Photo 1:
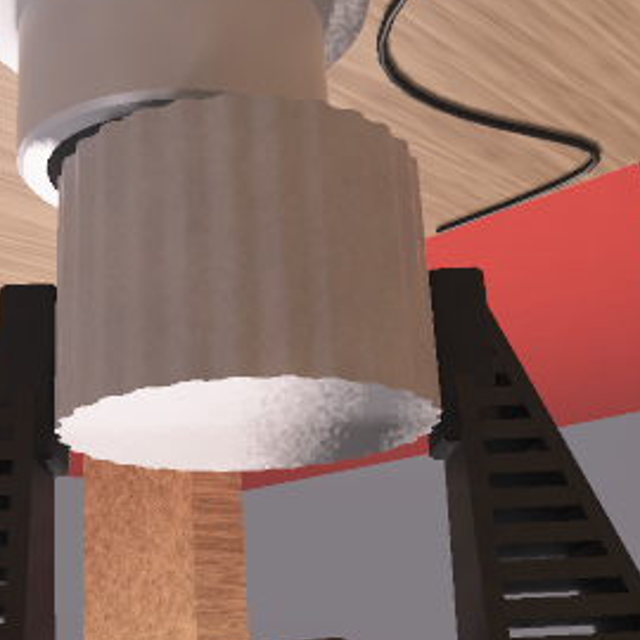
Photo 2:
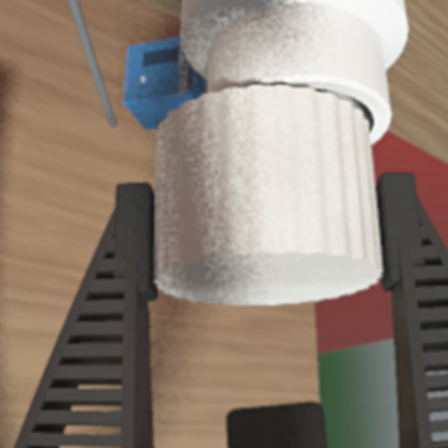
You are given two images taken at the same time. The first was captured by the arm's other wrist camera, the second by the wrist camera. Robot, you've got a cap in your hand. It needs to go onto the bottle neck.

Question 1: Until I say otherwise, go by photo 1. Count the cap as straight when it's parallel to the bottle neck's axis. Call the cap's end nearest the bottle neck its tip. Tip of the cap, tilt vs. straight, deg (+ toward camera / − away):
-2°
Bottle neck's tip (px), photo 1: [177, 173]
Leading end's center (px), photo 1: [239, 188]
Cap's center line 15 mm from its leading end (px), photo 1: [245, 315]
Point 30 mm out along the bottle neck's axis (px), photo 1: [186, 438]
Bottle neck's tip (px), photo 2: [299, 127]
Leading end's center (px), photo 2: [263, 137]
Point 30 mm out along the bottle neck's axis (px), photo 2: [307, 281]
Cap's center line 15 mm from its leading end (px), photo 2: [266, 212]
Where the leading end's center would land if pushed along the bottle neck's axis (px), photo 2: [262, 127]
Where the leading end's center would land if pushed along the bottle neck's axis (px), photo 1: [239, 172]
